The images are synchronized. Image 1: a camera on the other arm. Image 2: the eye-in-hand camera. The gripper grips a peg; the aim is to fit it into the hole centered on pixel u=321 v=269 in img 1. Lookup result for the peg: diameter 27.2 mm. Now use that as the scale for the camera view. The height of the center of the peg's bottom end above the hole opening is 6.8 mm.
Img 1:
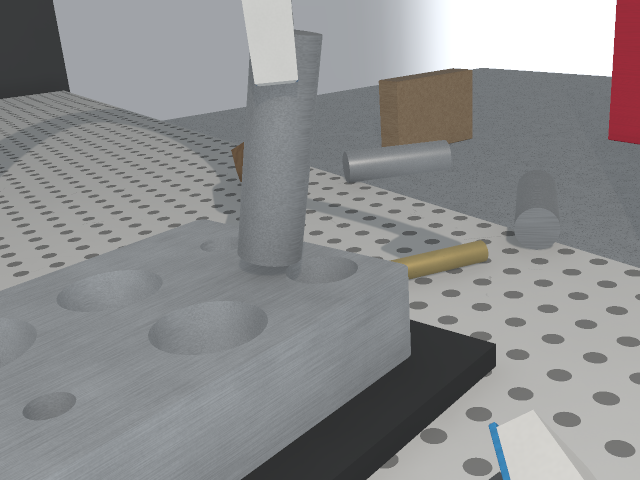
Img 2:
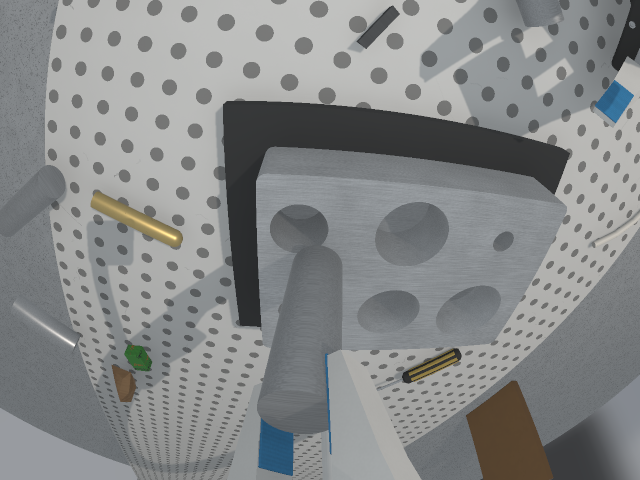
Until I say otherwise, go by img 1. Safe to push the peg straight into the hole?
Not yet. Swing the peg's back end 10° left, pivoting on its leading end. Move the peg 21.2 mm right and 5.6 mm closer to the camera. Then slide it straight in.
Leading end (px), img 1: [269, 254]
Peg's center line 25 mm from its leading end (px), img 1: [274, 197]
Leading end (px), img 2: [317, 267]
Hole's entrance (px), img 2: [299, 230]
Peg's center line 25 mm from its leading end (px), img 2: [313, 294]
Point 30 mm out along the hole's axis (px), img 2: [297, 267]
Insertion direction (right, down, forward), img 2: [-0.03, -0.58, 0.81]
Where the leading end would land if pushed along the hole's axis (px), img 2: [317, 259]
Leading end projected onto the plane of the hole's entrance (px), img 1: [271, 269]
